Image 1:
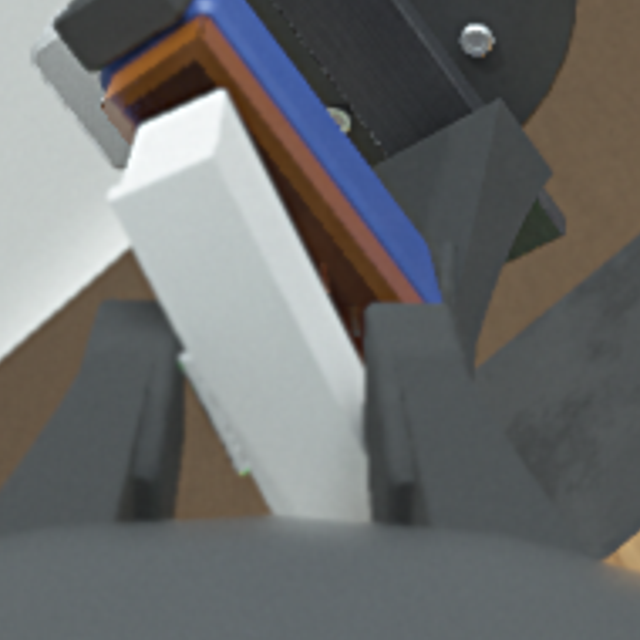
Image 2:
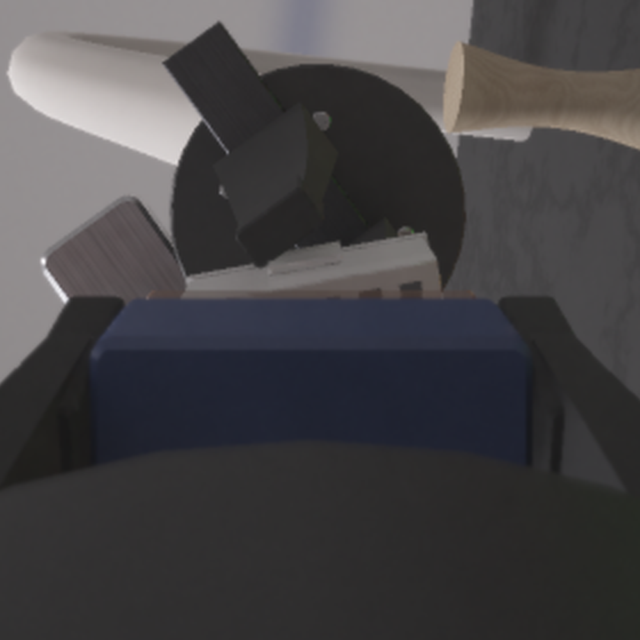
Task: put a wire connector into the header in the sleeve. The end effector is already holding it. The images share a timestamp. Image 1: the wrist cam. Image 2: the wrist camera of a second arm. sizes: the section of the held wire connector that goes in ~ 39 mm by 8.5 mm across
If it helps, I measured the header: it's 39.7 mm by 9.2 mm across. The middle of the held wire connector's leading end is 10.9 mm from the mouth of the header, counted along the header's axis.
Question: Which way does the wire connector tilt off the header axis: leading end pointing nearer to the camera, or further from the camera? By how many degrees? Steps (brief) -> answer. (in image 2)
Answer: Leading end at [311, 312]
10 mm back along its center line: [311, 292]
If it were straight, that would be at [311, 292]
The difference has a component of 0.0 px further from the camera
At about 6.31 px/mm, that's 0.0 / 6.31 = 0.0 mm
Its tail end leans asin(0.0 / 10) = 0° that way
Final answer: 0°

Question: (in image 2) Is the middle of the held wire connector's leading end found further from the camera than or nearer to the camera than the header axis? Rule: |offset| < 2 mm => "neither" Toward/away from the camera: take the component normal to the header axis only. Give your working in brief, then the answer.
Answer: Image 2: leading end at [311, 312], header at [311, 338]
Image 1: leading end at [272, 285], header at [274, 233]
Let g be the gap along the axis, d the offset away from image 2's camera, and s the offset to the right in image 2
s ≈ 0.0 mm
In image 2 it looks 3.6 mm out along the axis: 0.32 g - 0.95 d = 3.6
In image 1 it looks -0.1 mm across the axis (right is positive): 0.81 d + 0.59 s = -0.1
Solving: g = 10.9 mm, d = -0.1 mm
Final answer: neither

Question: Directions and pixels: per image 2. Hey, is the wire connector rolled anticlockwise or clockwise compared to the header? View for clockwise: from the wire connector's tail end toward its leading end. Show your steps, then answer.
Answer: Across its leading end, its midline runs from [180, 336] to [442, 287]
Matched to the header, that would run from [178, 312] to [444, 312]
So it's rolled about 10° clockwise
Final answer: Clockwise

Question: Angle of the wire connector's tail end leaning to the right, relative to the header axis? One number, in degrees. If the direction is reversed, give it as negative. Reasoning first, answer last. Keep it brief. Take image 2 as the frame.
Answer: Leading end at [311, 312]
10 mm back along its center line: [311, 292]
If it were straight, that would be at [311, 292]
The difference has a component of 0.0 px to the right
At about 6.3 px/mm, that's 0.0 / 6.3 = 0.0 mm
Its tail end leans asin(0.0 / 10) = 0° that way
Final answer: 0

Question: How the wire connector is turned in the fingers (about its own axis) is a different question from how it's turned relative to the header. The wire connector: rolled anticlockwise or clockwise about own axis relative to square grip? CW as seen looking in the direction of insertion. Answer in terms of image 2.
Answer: Anticlockwise
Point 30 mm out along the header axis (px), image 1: [272, 404]
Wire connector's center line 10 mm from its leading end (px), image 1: [271, 343]
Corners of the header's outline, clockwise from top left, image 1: [123, 108], [195, 58], [419, 352], [348, 398]
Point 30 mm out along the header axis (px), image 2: [311, 278]
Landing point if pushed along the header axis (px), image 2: [311, 337]
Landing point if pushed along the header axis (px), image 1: [273, 233]

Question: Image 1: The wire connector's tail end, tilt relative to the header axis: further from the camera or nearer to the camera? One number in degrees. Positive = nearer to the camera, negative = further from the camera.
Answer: 0
